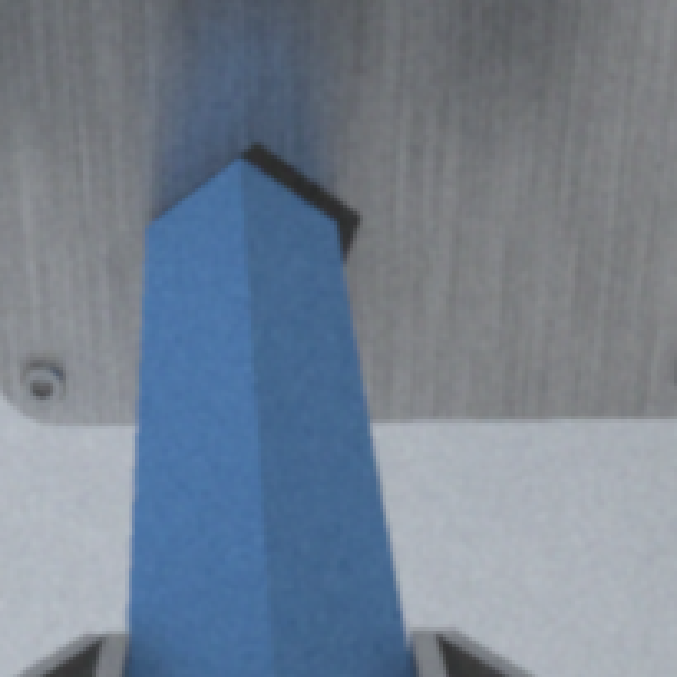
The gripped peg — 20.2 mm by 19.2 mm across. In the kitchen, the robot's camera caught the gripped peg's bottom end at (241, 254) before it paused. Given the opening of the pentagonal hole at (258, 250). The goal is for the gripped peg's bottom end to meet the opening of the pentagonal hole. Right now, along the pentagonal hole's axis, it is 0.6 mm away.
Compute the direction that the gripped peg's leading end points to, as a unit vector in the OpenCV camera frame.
[-0.04, -0.62, 0.79]
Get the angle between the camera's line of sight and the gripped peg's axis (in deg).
24°
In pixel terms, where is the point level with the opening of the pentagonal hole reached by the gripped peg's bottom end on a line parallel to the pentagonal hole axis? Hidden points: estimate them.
(241, 251)
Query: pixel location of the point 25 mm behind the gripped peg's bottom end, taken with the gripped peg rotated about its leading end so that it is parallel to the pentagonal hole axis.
(243, 351)
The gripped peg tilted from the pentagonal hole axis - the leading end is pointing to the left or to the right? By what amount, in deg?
Left, 1°
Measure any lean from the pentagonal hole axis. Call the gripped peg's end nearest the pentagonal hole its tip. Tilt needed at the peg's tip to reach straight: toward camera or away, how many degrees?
Away, 2°
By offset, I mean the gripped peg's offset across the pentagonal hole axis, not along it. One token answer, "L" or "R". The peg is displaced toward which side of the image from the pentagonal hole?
L
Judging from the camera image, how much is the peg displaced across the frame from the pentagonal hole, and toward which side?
1.8 mm toward the left
